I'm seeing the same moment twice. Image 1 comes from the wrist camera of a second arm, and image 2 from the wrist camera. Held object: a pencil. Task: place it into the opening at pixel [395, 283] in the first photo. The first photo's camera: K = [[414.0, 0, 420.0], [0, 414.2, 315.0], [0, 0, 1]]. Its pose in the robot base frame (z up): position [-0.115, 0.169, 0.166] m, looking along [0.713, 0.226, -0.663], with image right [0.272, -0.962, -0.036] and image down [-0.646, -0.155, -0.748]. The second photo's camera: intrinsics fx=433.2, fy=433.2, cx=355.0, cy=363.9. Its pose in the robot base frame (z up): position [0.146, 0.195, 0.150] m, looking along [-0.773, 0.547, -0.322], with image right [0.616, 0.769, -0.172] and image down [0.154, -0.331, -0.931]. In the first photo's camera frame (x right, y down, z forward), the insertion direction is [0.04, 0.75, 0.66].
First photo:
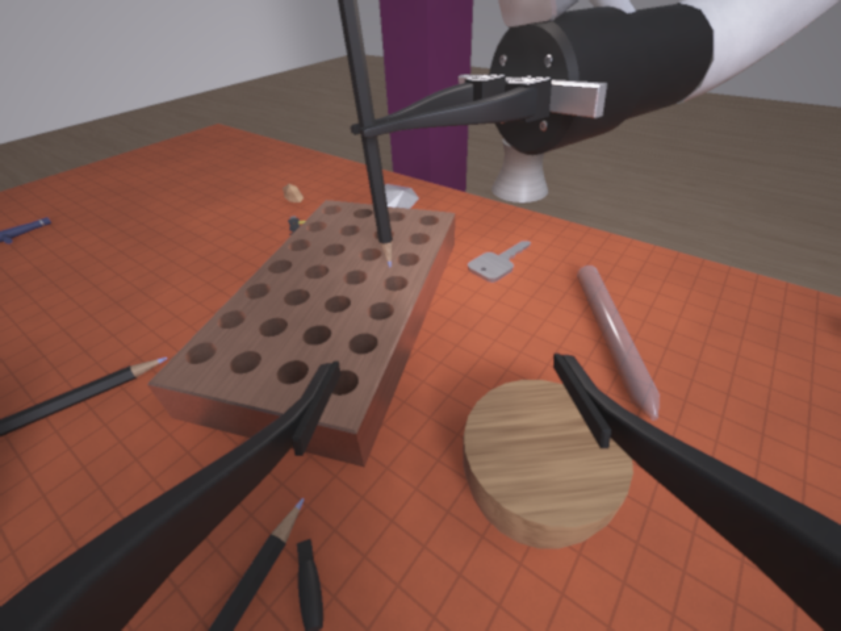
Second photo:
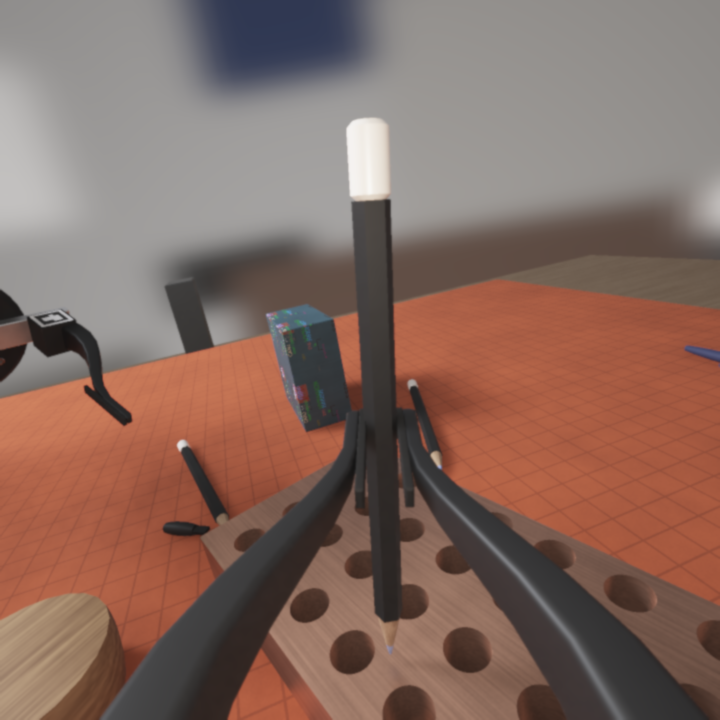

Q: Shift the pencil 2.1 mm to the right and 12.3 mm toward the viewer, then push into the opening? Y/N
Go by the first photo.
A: No. Swing the pencil's rear end 3° to the right and 6° toward the viewer, pivoting on its leading end. Then make that move, and guide it straight in.
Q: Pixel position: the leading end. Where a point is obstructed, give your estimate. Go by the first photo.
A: (390, 266)
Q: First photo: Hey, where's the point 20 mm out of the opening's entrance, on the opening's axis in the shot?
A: (392, 252)
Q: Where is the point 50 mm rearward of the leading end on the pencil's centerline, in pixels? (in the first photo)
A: (376, 180)
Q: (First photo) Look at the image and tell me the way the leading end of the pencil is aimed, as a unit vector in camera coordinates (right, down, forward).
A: [0.10, 0.81, 0.58]
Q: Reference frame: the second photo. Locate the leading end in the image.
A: (390, 653)
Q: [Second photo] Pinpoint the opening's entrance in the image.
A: (352, 651)
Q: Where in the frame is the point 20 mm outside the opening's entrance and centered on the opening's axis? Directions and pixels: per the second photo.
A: (340, 601)
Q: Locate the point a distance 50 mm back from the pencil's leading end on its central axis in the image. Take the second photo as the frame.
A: (384, 510)
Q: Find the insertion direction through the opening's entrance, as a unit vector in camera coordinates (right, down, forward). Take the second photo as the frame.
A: [0.17, 0.93, 0.32]
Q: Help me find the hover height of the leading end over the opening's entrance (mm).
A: 2.8 mm
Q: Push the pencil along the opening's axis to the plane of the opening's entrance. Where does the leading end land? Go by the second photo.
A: (391, 659)
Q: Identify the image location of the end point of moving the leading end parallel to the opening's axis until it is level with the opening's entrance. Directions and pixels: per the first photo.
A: (390, 270)
